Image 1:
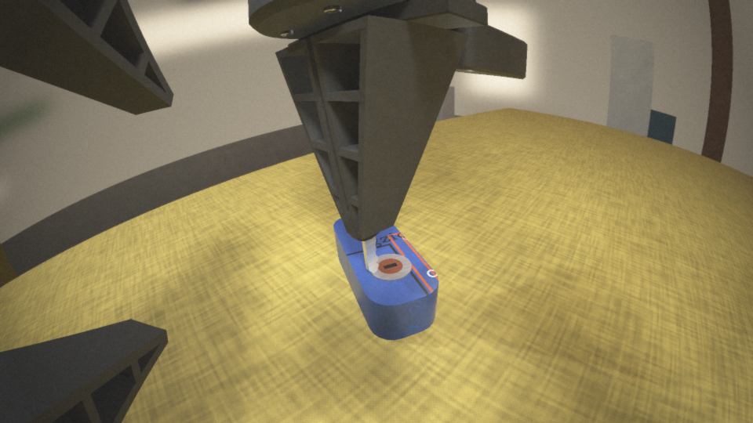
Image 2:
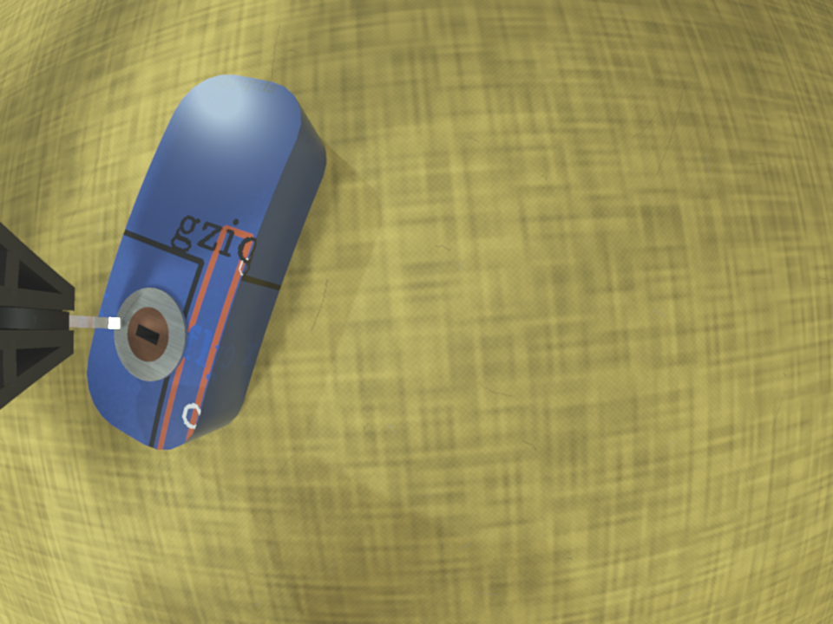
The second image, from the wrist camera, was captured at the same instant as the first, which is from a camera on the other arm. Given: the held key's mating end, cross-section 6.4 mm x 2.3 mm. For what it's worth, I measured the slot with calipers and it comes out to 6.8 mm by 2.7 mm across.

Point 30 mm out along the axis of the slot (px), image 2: (52, 334)
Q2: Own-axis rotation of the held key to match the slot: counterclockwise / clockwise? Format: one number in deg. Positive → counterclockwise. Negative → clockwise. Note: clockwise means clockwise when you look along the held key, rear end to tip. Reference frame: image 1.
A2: -19
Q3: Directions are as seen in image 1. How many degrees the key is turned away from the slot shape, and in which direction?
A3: 19° counterclockwise
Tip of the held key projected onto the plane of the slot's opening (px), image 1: (373, 271)
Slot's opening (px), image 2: (147, 334)
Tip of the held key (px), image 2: (118, 323)
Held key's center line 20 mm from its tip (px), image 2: (56, 320)
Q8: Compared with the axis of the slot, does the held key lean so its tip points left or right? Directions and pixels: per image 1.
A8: Right
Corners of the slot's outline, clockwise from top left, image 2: (138, 323), (160, 334), (156, 345), (135, 334)
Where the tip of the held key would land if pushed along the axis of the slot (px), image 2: (119, 323)
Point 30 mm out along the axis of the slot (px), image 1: (387, 211)
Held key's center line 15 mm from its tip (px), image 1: (370, 246)
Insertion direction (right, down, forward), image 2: [0.04, 0.04, 1.00]
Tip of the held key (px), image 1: (373, 271)
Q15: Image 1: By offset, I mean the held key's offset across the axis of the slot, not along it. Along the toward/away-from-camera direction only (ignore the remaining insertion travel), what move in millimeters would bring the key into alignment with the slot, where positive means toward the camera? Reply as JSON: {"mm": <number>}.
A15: {"mm": -3.6}
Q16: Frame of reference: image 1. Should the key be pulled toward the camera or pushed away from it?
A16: pushed
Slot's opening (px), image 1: (390, 266)
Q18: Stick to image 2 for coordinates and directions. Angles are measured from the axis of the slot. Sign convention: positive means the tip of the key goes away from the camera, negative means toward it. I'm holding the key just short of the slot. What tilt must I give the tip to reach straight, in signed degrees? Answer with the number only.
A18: 2
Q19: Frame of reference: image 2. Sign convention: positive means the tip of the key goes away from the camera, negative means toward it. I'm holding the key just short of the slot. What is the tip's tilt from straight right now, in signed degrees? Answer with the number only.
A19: -2
